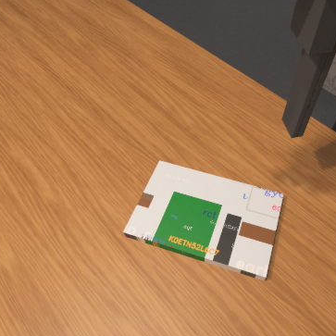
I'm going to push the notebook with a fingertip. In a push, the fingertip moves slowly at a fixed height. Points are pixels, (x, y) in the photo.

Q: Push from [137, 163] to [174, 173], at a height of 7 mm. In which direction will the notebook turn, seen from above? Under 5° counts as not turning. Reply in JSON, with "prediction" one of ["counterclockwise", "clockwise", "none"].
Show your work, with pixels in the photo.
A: In the photo, it goes mostly right.
The center of mass is at [206, 214].
The push's line passes above the center of mass.
Pushing right, above the center of mass, turns it clockwise.
Answer: {"prediction": "clockwise"}
